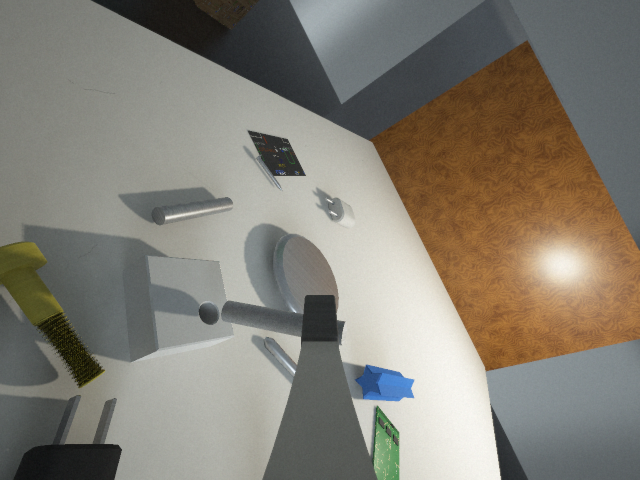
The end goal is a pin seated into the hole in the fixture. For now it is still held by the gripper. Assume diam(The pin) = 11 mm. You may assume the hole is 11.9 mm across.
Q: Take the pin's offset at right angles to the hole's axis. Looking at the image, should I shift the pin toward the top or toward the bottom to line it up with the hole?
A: Shift it toward the top of the image.
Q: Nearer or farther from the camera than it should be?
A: farther
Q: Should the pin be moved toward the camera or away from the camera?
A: toward the camera
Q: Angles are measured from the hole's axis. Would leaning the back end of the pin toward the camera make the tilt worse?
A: No
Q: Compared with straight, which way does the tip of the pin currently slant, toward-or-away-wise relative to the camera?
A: Toward the camera
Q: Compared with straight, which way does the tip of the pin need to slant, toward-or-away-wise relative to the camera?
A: Away from the camera
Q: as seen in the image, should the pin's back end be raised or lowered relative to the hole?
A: it should be raised.
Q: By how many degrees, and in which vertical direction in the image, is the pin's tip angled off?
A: 31° up
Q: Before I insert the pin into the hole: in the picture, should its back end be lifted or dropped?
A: Lifted
